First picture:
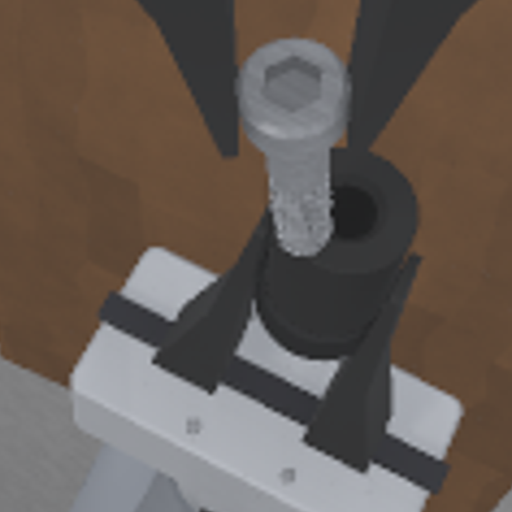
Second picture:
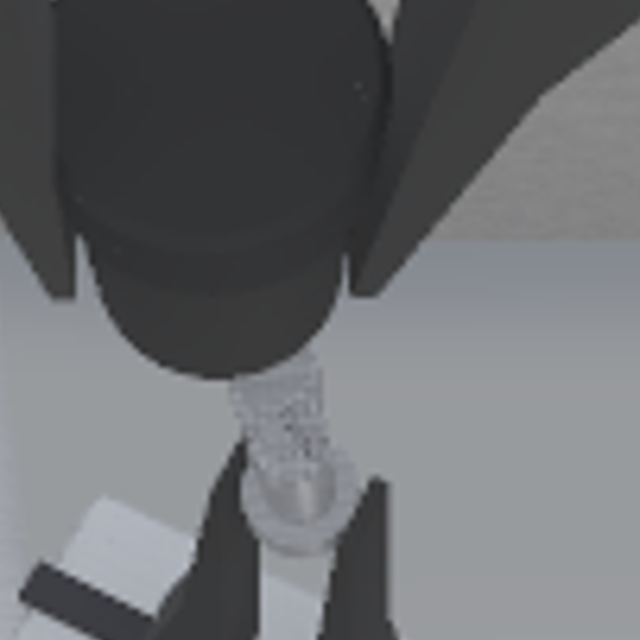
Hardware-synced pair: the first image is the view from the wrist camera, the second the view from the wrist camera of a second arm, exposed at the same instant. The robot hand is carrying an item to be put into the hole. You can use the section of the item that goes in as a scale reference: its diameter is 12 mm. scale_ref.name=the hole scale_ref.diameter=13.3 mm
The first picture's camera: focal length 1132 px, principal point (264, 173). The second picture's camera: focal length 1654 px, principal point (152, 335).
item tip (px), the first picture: (303, 230)
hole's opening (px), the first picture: (349, 207)
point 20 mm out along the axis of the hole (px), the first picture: (363, 165)
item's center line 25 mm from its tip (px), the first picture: (299, 183)
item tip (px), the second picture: (270, 364)
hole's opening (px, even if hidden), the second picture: (218, 259)
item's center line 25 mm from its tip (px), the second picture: (285, 427)
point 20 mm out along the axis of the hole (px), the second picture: (221, 304)
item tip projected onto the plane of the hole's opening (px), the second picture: (270, 354)
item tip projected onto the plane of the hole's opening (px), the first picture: (300, 240)
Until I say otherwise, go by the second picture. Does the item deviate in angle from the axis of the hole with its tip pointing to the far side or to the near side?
far side
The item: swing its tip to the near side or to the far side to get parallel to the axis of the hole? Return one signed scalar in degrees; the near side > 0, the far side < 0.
6
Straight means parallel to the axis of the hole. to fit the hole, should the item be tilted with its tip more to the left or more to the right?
right
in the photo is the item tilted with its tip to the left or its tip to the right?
left
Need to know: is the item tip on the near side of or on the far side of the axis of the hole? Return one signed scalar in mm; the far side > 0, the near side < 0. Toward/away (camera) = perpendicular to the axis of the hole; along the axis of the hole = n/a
-12
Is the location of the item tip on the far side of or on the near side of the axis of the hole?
near side
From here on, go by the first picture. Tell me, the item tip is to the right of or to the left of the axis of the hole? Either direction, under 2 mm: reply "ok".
left
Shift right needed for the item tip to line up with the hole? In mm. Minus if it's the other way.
8
